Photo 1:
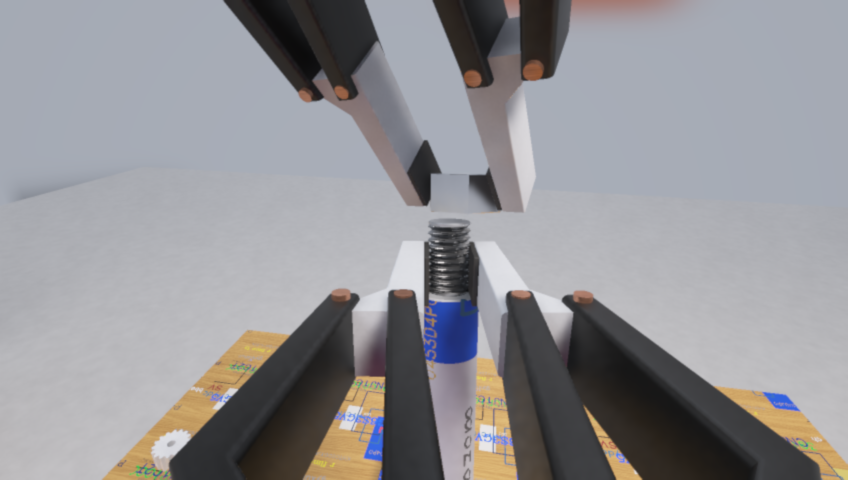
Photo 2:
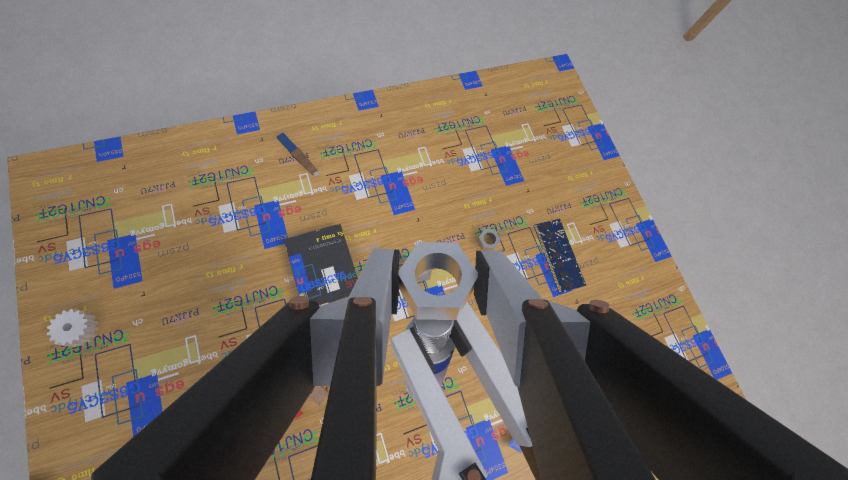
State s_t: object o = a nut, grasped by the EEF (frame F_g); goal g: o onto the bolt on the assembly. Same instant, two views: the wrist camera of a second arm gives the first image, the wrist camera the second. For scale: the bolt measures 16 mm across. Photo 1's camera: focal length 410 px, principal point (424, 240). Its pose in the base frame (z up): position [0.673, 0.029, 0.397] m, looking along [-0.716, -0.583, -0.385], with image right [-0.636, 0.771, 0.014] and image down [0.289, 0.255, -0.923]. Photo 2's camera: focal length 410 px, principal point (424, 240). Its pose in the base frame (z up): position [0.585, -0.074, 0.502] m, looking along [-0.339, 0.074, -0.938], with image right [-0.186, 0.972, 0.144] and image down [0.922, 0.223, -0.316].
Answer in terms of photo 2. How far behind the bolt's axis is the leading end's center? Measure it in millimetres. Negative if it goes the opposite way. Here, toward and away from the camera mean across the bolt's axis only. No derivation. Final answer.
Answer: 10.7

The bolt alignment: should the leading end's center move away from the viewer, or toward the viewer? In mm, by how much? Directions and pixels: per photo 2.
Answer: 10.7 mm toward

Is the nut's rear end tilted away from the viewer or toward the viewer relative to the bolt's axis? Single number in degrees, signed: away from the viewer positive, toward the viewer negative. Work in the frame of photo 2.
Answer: 0.0

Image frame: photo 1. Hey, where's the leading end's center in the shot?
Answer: (463, 210)

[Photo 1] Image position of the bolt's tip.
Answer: (449, 220)

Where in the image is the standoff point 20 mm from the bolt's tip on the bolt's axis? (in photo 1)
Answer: (450, 164)

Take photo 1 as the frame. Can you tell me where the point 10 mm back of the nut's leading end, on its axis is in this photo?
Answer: (464, 183)

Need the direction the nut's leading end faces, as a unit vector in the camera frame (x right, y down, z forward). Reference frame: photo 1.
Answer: [-0.01, 0.98, 0.17]

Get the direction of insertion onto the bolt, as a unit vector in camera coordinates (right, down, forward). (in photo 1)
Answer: [-0.01, 0.98, 0.17]

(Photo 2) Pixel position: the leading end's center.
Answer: (436, 288)

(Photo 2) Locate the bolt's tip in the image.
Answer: (433, 317)

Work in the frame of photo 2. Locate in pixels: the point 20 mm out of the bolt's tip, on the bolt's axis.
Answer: (437, 297)

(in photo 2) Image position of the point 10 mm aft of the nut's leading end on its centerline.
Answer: (437, 277)

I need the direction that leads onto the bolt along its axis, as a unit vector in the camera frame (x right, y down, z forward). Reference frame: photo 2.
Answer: [-0.03, 0.49, 0.87]

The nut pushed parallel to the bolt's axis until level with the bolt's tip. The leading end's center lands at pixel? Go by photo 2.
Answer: (435, 291)

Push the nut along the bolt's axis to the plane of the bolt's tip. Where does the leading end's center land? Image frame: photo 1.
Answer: (463, 218)

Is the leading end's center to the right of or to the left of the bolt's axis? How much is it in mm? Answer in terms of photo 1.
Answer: 5.3 mm right

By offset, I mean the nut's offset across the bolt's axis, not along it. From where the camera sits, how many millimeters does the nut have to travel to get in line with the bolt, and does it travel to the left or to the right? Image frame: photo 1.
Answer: 5.3 mm, to the left
